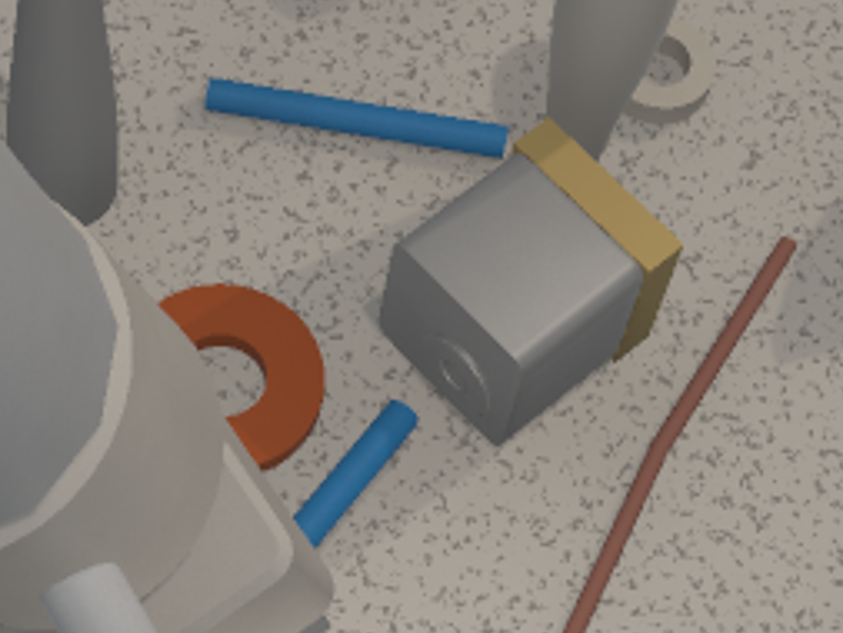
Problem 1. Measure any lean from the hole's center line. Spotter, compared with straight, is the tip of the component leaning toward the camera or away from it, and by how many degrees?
Away from the camera, 8°
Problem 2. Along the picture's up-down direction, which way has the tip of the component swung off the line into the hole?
Upward
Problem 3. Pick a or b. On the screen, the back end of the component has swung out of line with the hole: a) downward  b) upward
a
